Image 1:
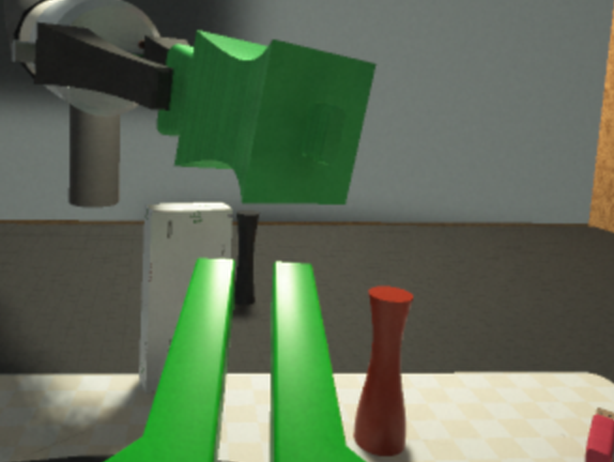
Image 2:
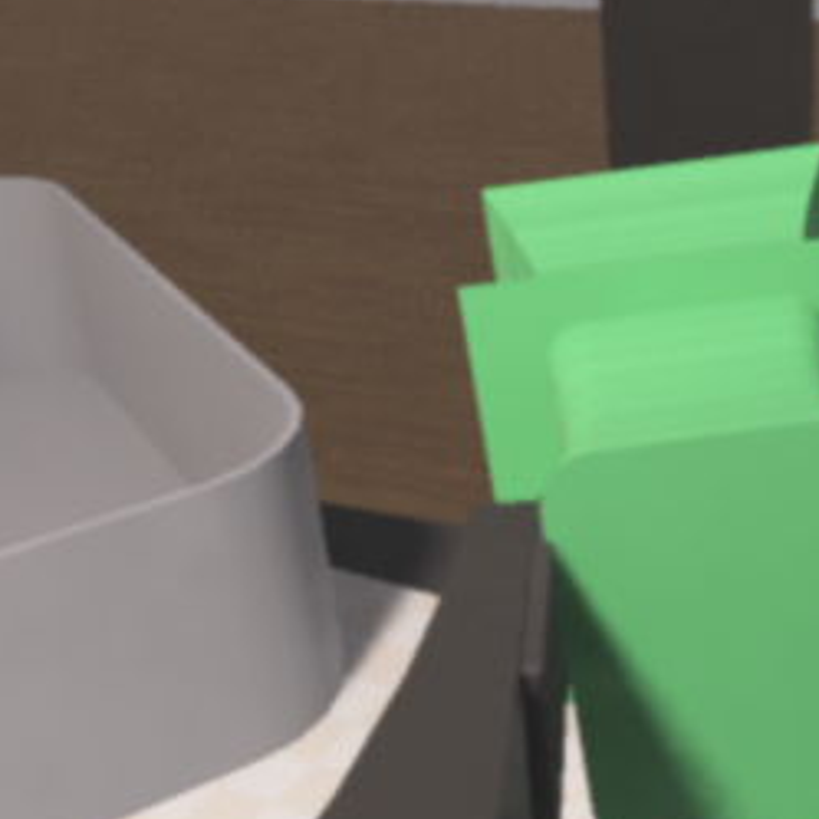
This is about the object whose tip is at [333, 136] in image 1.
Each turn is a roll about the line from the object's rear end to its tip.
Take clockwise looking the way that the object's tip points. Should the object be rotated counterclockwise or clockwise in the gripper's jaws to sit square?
Clockwise
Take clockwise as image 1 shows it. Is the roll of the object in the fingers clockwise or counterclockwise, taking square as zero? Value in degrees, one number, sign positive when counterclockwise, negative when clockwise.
-4
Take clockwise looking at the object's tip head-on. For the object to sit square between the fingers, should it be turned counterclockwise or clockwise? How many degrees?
Counterclockwise, 4°
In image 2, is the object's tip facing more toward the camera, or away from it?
Away
